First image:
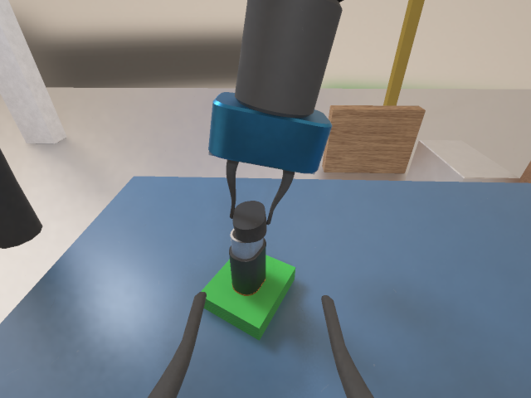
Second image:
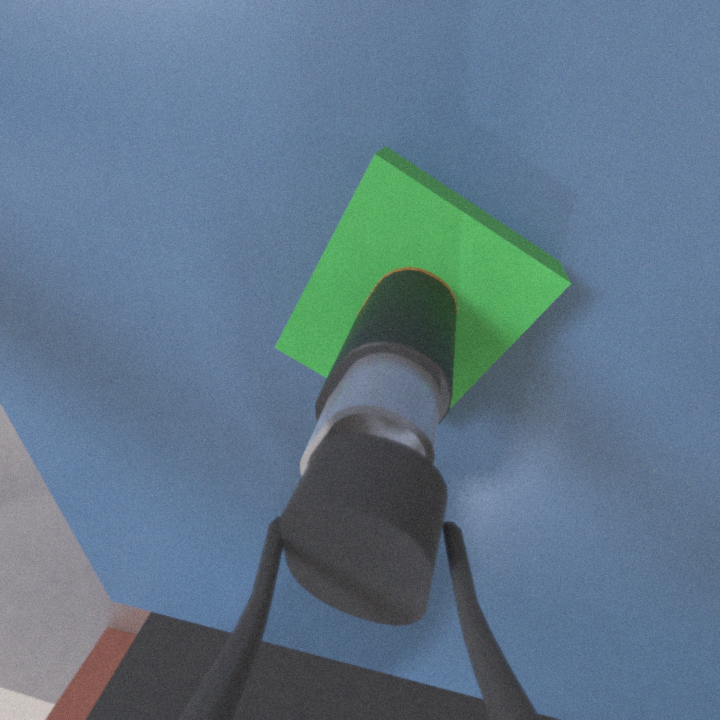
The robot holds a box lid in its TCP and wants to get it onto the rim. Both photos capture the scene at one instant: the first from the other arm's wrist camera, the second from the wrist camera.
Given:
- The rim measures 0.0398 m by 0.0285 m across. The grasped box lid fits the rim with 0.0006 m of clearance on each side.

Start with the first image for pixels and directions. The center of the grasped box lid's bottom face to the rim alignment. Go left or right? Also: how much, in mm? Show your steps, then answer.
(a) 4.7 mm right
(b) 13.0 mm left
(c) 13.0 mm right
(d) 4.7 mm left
Leading end at (251,227), rim at (247,230)
Gap along the axis ≈ 6.8 mm
Pushed straight on, it lands at (251,232)
Its miss has a component of 4.4 px right
Scale that way ≈ 0.93 px/mm
Offset = 4.4 / 0.93 = 4.7 mm
Answer: d
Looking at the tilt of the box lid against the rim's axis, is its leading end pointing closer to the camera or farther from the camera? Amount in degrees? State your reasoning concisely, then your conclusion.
Leading end at (251,227)
10 mm back along its center line: (250,220)
If it were straight, that would be at (251,220)
The difference has a component of 0.3 px closer to the camera
At about 0.61 px/mm, that's 0.3 / 0.61 = 0.5 mm
Its back end leans asin(0.5 / 10) = 3° that way, so its leading end points farther from the camera
Answer: 3° farther
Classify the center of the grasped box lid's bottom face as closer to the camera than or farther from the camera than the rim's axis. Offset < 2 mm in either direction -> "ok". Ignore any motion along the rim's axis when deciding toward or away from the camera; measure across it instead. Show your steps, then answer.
The first image: leading end at (251,227), rim at (247,230)
The second image: leading end at (377,498), rim at (363,464)
Let g be the gap along the axis, d the offset away from the first image's camera, and s the offset to the right in the first image
s ≈ 4.8 mm
In the first image it looks 2.8 mm out along the axis: 0.75 g + 0.66 d - 0.01 s = 2.8
In the second image it looks 6.6 mm out along the axis: 0.74 g - 0.65 d - 0.18 s = 6.6
Solving: g = 6.9 mm, d = -3.6 mm
Answer: closer
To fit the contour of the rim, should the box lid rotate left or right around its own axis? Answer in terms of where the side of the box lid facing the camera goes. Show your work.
Across its leading end, its midline runs from (236,228) to (266,226)
Matched to the rim, that would run from (238,223) to (264,231)
So it's rolled about 28° right
Answer: left
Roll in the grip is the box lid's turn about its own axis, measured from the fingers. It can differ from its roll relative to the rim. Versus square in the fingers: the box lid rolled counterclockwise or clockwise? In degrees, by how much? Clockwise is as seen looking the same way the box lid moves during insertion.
1° counterclockwise
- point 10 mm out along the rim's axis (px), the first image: (246,223)
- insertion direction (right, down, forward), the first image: [0.01, 0.84, 0.55]
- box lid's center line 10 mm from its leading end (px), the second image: (365,534)
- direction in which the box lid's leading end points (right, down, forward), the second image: [0.31, -0.56, 0.76]
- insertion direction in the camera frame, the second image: [0.21, -0.53, 0.82]
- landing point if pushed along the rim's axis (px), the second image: (382,476)
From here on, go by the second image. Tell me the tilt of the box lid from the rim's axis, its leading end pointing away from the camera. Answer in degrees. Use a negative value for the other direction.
-4
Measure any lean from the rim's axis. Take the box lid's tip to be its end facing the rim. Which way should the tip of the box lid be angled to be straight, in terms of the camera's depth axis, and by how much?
Away from the camera, 4°
